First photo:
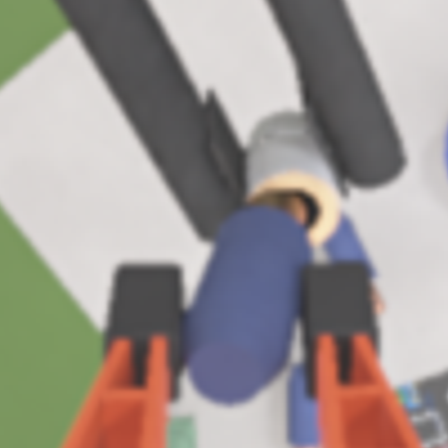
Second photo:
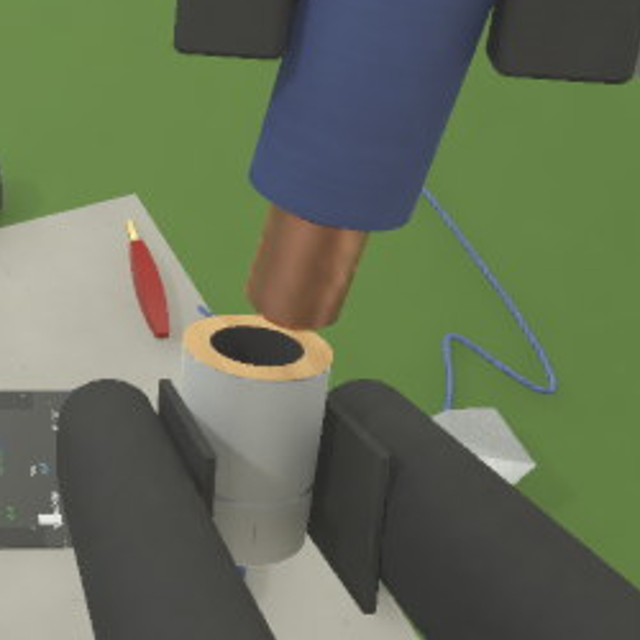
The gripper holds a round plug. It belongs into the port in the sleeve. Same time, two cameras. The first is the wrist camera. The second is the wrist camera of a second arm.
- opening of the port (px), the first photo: [293, 212]
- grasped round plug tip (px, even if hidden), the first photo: [277, 209]
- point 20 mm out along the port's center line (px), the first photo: [298, 280]
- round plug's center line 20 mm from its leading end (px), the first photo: [258, 269]
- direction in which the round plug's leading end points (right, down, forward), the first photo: [0.10, -0.42, 0.90]
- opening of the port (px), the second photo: [256, 345]
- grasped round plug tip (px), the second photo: [287, 313]
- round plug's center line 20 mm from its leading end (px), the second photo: [347, 135]
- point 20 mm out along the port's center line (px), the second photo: [276, 171]
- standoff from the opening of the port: 6.5 mm
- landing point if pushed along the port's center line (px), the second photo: [280, 369]
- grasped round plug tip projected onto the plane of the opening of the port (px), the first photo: [276, 188]
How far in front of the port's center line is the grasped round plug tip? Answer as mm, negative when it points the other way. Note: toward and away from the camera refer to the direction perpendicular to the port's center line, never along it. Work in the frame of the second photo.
5.0
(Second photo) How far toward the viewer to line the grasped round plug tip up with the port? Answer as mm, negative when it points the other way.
-5.0
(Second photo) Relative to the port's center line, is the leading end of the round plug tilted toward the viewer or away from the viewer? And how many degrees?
6 deg away
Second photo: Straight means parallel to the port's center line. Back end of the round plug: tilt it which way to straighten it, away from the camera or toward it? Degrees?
Away from the camera, 6°
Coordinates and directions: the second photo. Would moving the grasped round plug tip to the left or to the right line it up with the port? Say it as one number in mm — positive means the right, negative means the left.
-2.7
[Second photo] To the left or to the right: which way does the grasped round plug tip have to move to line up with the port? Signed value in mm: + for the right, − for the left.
-2.7
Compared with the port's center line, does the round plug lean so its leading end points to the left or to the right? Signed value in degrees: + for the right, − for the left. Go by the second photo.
-9
